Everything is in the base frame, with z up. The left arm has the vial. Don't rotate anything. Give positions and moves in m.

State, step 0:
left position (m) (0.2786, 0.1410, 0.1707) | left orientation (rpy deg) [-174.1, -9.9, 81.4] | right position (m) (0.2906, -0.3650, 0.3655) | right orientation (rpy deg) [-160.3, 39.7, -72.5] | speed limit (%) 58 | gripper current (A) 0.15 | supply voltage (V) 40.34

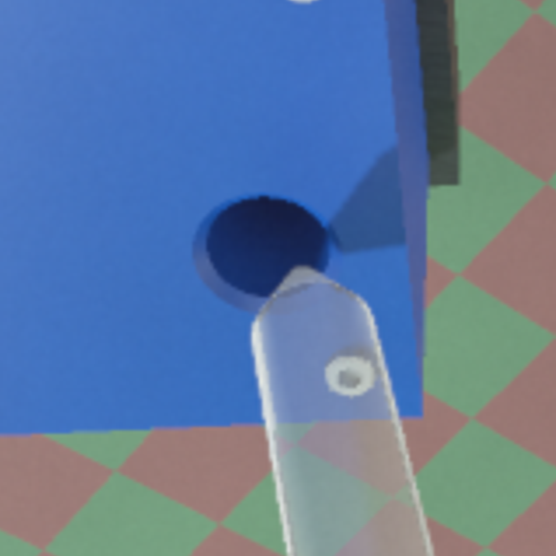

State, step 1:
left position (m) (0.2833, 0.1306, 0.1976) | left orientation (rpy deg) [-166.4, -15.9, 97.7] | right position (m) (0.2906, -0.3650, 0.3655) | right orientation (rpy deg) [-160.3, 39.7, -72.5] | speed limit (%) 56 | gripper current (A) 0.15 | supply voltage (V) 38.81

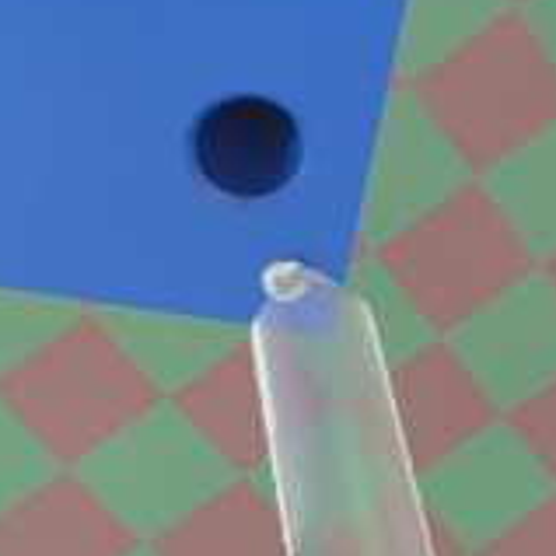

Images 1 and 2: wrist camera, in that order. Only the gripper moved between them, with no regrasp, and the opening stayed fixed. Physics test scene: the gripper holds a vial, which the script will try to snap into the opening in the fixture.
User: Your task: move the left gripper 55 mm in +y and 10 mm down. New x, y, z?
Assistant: (0.2833, 0.1856, 0.1876)
